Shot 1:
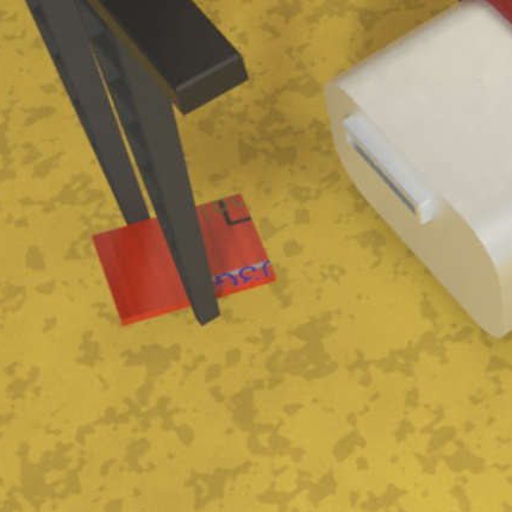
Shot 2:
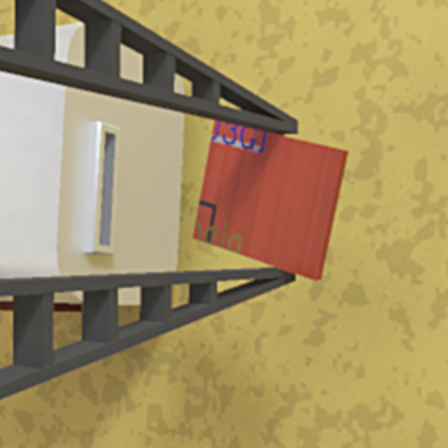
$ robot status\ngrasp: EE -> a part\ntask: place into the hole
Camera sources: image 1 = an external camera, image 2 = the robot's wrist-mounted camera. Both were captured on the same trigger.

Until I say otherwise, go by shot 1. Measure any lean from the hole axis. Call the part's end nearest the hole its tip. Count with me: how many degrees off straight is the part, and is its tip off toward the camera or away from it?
4 degrees, toward the camera.

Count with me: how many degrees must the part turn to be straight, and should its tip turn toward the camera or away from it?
4 degrees, away from the camera.

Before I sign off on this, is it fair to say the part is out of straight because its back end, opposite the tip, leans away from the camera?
Yes

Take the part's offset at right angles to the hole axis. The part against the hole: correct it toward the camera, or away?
away

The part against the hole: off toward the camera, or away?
toward the camera

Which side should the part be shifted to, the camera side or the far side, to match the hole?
The far side, 3.6 mm.

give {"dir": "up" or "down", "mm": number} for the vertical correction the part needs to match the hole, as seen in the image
{"dir": "down", "mm": 2.4}

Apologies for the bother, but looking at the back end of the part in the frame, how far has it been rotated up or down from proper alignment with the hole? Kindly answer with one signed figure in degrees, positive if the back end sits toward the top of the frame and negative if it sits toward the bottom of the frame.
+16°

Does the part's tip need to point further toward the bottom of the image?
No
